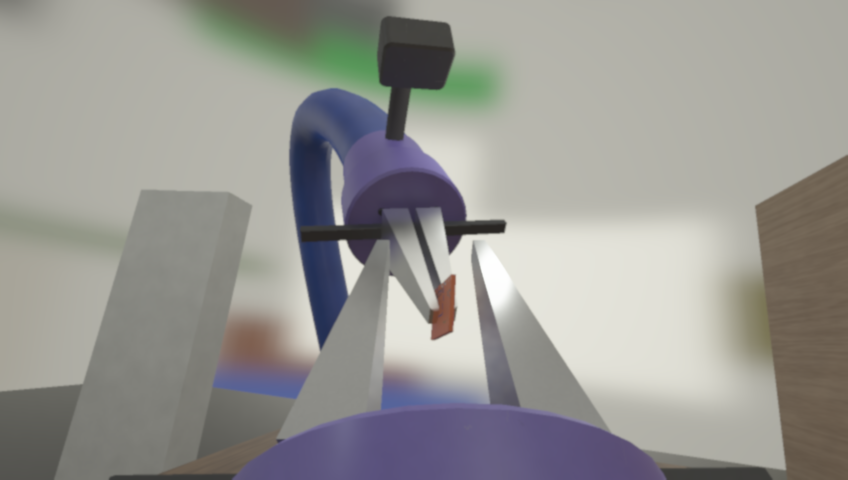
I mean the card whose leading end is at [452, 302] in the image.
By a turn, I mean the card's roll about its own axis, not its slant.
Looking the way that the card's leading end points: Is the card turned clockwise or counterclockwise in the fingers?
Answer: counterclockwise

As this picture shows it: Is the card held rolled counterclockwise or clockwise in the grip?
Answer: clockwise

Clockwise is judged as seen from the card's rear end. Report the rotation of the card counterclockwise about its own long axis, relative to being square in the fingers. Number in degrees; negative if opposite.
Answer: 12

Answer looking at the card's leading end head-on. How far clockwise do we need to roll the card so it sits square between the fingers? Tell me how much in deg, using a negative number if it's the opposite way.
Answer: -12
